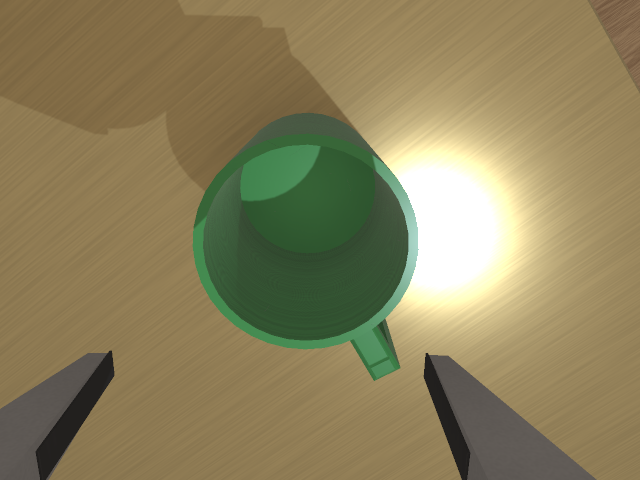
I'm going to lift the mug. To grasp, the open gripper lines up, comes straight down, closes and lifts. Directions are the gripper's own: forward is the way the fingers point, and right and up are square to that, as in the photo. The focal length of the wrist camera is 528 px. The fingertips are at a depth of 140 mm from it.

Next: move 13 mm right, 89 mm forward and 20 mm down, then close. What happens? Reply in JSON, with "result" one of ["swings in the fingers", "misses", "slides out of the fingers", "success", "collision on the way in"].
{"result": "success"}

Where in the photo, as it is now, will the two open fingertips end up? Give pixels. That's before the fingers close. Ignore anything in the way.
[221, 297] and [409, 299]
